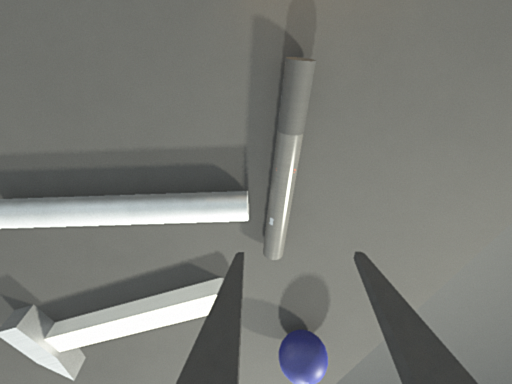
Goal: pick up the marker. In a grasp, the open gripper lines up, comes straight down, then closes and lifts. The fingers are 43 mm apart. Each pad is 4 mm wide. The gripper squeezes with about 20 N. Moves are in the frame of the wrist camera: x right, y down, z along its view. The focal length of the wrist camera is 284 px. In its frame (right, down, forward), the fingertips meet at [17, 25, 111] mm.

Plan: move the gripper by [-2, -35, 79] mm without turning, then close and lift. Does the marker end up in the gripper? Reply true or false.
true

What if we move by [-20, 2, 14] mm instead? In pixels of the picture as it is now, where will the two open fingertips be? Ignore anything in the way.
[199, 253] and [297, 253]

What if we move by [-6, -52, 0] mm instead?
[229, 122] and [339, 122]

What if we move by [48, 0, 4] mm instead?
[361, 252] and [467, 252]

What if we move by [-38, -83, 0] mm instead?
[147, 43] and [257, 43]

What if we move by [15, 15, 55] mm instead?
[274, 260] and [348, 259]

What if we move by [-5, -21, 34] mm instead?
[238, 199] and [322, 199]

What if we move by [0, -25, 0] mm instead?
[244, 191] and [354, 190]

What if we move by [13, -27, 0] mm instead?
[276, 184] and [386, 184]
